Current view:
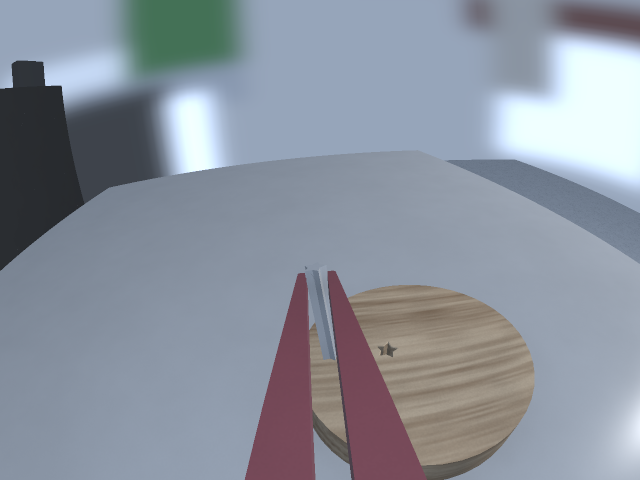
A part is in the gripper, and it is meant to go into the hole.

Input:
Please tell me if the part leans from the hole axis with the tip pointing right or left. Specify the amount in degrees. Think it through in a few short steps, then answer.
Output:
Tip at [331, 354]
30 mm back along its center line: [319, 293]
If it were straight, that would be at [328, 298]
The difference has a component of 10.1 px left
At about 2.71 px/mm, that's 10.1 / 2.71 = 3.7 mm
Its back end leans asin(3.7 / 30) = 7° that way, so its tip points right
Answer: Right, 7°
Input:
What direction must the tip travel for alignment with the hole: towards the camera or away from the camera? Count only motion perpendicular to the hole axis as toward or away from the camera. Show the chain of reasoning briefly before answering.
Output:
Tip at [331, 354], hole at [386, 349]
Gap along the axis ≈ 2.5 mm
Pushed straight in, it lands at [331, 358]
Its miss has a component of 10.0 px towards the camera
Scale that way ≈ 1.68 px/mm
Offset = 10.0 / 1.68 = 6.0 mm
Answer: Away
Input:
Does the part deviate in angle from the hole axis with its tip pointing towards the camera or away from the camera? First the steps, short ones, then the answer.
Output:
Tip at [331, 354]
30 mm back along its center line: [319, 293]
If it were straight, that would be at [328, 298]
The difference has a component of 5.6 px away from the camera
At about 1.64 px/mm, that's 5.6 / 1.64 = 3.4 mm
Its back end leans asin(3.4 / 30) = 7° that way, so its tip points towards the camera
Answer: Towards
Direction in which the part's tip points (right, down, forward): [0.17, 0.93, 0.31]
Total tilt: 10°
